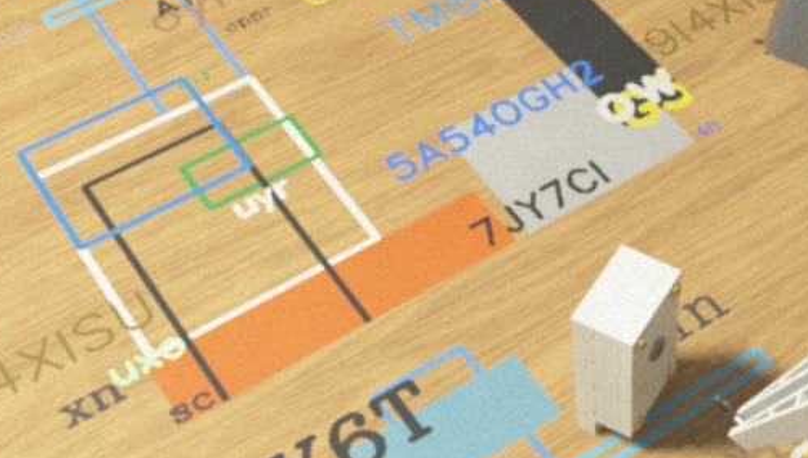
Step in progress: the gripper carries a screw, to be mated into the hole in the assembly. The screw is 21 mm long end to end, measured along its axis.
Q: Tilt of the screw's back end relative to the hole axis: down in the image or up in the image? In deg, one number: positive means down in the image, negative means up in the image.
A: 19
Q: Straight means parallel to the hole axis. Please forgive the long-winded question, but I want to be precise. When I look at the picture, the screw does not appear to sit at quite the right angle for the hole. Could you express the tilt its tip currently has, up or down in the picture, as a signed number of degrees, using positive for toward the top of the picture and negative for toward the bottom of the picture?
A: +19°
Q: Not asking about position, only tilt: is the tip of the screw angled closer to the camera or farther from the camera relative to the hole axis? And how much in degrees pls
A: Unclear from this view: probably between 16° closer and 26° farther. A closer look or another angle would help.
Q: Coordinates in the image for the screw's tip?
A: (716, 398)
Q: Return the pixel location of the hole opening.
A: (659, 350)
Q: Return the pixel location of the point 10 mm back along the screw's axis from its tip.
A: (734, 415)
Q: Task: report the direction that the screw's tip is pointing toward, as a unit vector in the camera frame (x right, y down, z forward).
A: [-0.64, -0.64, 0.42]
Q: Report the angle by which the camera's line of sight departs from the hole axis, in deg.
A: 76°
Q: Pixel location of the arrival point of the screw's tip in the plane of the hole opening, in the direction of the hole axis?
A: (651, 368)
